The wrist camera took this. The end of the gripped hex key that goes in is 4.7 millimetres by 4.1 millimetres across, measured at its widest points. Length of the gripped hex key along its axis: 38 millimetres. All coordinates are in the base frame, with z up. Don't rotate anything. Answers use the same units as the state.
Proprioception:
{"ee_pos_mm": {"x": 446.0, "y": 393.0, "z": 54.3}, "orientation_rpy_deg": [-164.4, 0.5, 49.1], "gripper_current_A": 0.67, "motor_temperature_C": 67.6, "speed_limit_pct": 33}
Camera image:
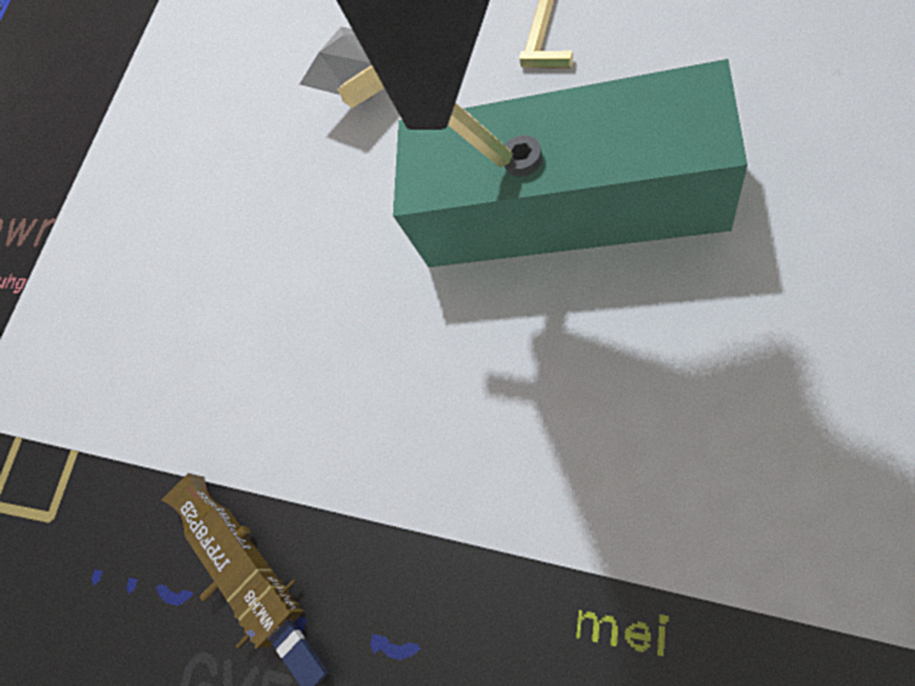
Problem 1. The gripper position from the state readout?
{"x": 446.0, "y": 393.0, "z": 54.3}
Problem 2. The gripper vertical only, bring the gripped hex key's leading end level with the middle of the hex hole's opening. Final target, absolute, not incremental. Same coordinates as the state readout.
{"x": 446.0, "y": 393.0, "z": 53.4}
